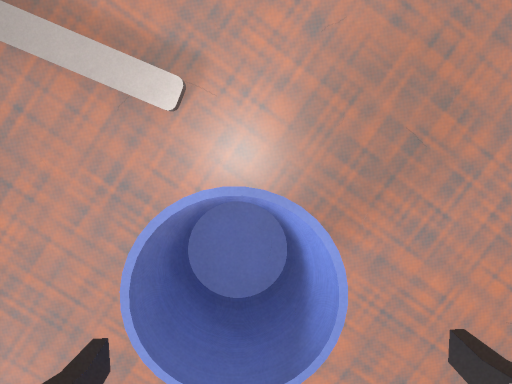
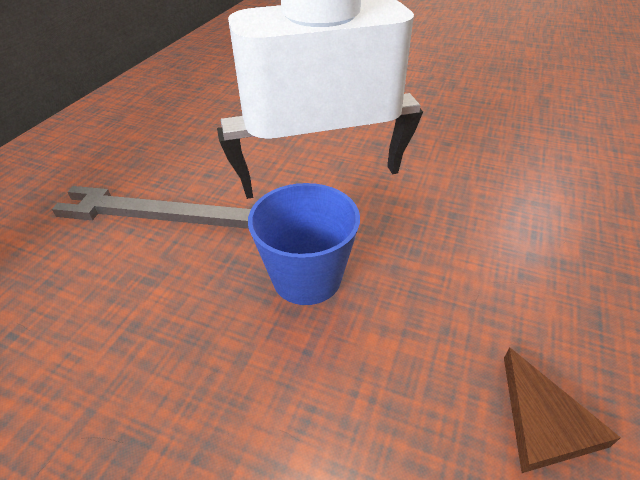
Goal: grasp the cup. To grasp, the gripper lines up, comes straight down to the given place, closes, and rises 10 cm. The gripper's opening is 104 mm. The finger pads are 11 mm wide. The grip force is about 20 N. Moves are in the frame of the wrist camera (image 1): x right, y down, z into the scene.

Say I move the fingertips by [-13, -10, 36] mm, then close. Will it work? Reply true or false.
true
